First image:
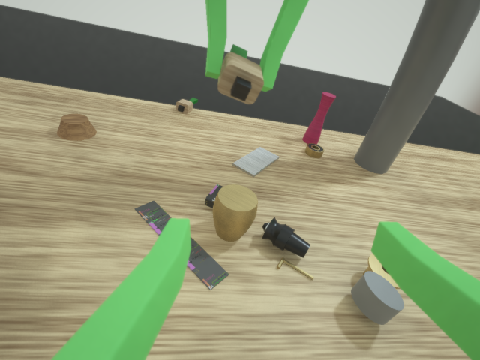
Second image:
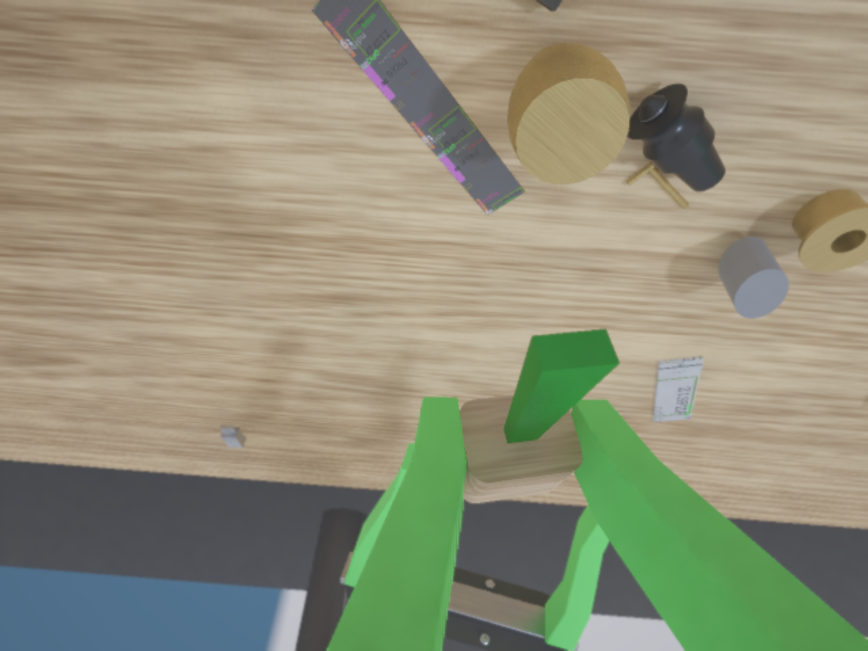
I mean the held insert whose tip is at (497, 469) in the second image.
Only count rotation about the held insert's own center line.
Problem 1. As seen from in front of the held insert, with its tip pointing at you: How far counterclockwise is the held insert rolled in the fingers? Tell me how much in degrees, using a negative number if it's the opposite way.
-8
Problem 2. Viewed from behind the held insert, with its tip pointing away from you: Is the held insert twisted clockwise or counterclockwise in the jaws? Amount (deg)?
counterclockwise, 8 degrees
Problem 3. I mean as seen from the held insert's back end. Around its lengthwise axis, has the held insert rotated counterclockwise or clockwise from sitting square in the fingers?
counterclockwise
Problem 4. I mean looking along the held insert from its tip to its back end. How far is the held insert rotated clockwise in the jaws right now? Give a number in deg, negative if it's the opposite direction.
8
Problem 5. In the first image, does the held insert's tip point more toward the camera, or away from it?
toward
